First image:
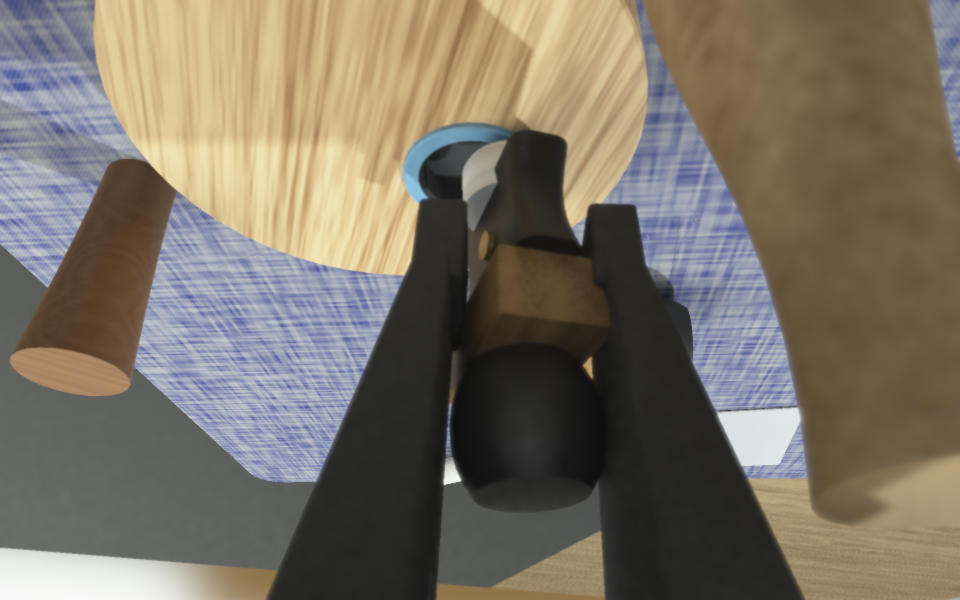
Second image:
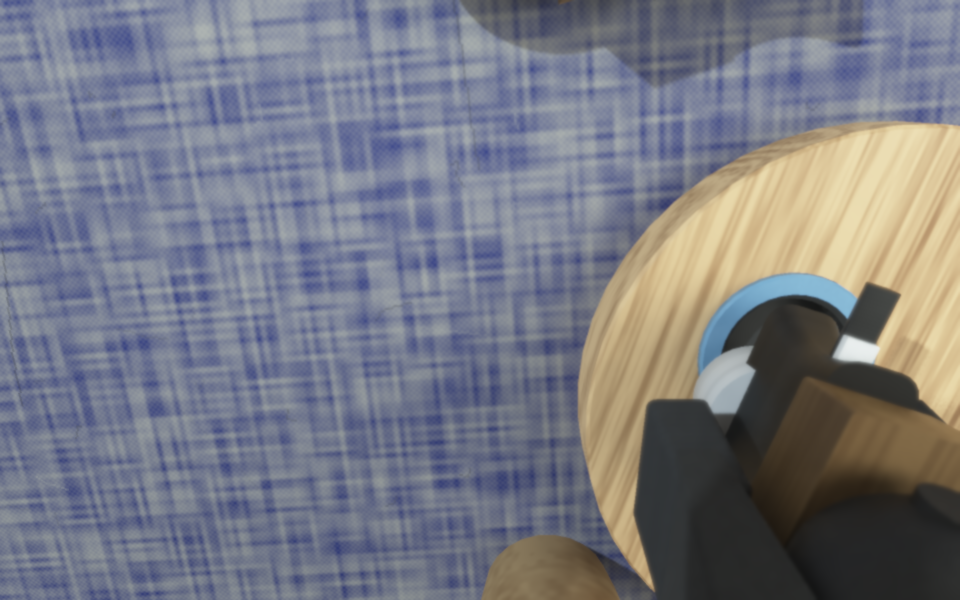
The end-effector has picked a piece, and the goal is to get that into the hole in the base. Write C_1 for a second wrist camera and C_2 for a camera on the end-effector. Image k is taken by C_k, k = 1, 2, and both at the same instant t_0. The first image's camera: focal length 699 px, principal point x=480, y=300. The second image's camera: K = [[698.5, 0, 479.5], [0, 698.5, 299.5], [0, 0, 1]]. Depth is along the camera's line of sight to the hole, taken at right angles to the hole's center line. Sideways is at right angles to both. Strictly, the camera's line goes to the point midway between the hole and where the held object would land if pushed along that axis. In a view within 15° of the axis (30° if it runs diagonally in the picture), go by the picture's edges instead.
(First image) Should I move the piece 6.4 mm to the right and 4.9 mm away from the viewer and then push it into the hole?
Not yet. That move goes the wrong way. Swing the piece's rear end 3 degrees to the left, pivoting on its tip. Shift the piece 6.4 mm to the left and 4.9 mm away from the viewer. Then slide it straight in.

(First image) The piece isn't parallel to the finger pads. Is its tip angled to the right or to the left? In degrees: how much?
Left, 4 degrees
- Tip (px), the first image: x=507, y=171
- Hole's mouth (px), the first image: x=472, y=180
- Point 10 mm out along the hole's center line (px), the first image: x=471, y=222
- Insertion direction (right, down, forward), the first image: [0.02, -0.84, 0.53]
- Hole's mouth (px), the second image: x=788, y=359
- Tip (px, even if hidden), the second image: x=747, y=395
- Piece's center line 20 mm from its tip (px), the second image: x=795, y=463
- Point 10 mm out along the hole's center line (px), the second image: x=817, y=386
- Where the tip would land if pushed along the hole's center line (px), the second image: x=742, y=389
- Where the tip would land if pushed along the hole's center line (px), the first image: x=507, y=162
